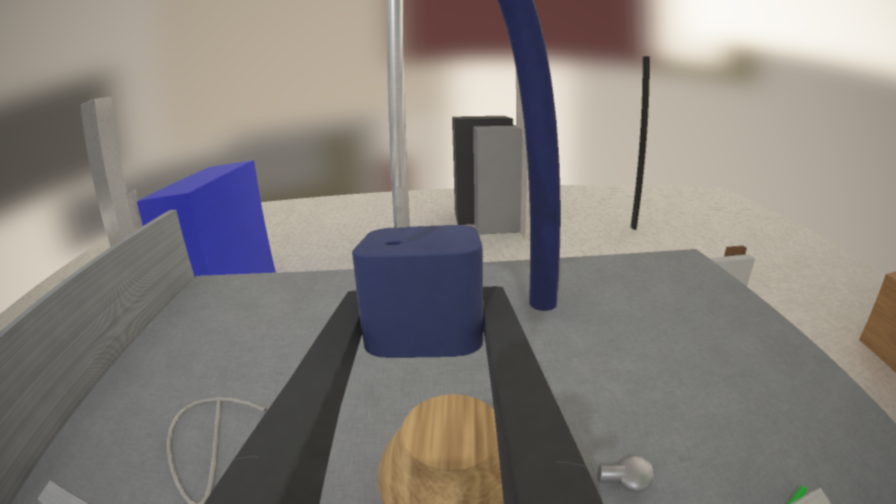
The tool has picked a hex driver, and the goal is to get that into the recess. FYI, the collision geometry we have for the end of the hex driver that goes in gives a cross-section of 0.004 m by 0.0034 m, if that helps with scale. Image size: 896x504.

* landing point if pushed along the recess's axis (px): (403, 245)
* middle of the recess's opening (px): (393, 242)
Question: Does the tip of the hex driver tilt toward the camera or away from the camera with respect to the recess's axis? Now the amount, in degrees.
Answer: toward, 1°
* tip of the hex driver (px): (402, 227)
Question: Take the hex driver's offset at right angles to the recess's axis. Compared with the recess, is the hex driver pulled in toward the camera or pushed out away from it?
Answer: Pulled in
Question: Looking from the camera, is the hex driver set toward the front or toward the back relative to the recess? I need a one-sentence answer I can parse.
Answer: It is set toward the front.
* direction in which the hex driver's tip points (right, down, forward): [0.03, 0.97, 0.26]
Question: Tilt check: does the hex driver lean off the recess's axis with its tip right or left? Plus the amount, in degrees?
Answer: 0°
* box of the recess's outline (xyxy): [385, 240, 402, 244]
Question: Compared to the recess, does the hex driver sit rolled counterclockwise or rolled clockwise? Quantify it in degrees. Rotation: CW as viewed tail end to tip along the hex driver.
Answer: Hard to tell from this view: probably between 8° clockwise and 21° counterclockwise. I'd look again from closer, or from another side.
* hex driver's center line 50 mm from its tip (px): (394, 22)
